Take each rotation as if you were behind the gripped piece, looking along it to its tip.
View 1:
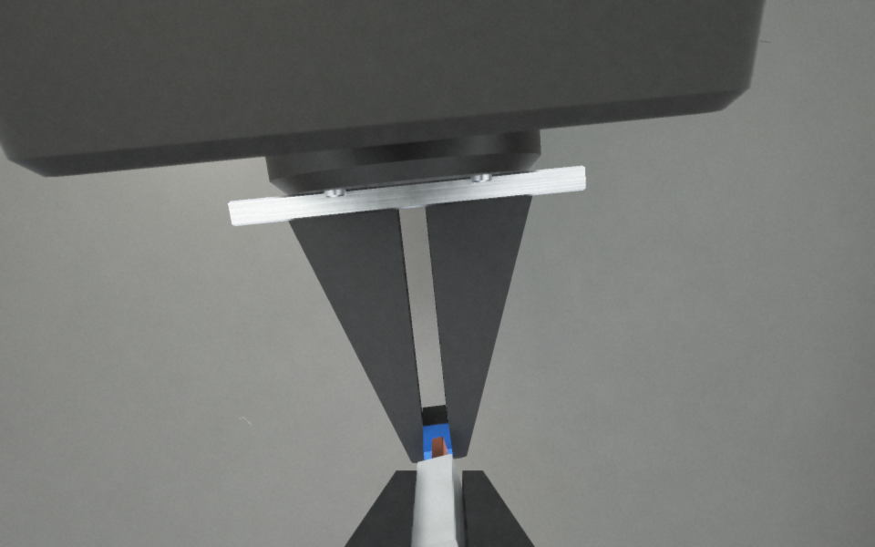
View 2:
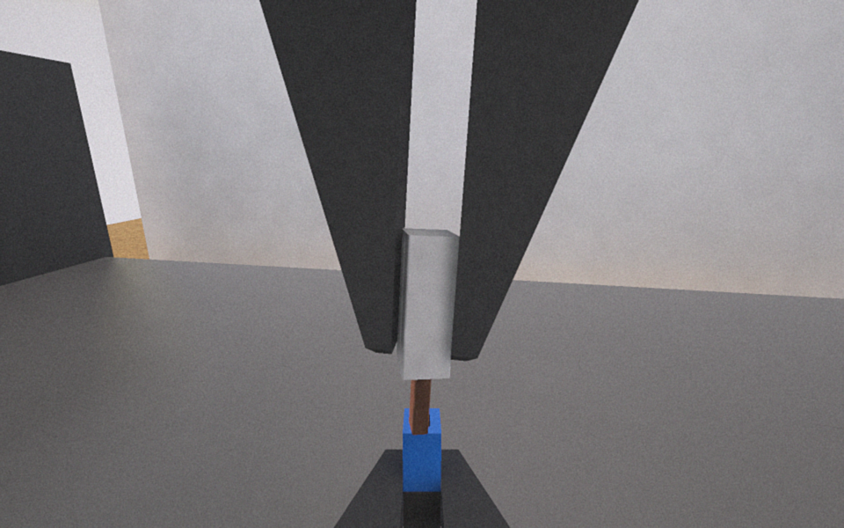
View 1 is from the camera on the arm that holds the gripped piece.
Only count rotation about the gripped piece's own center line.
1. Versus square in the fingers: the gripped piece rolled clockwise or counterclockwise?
counterclockwise
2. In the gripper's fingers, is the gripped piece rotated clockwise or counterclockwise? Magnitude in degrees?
16.0 degrees counterclockwise
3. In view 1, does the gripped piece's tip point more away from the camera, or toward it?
away
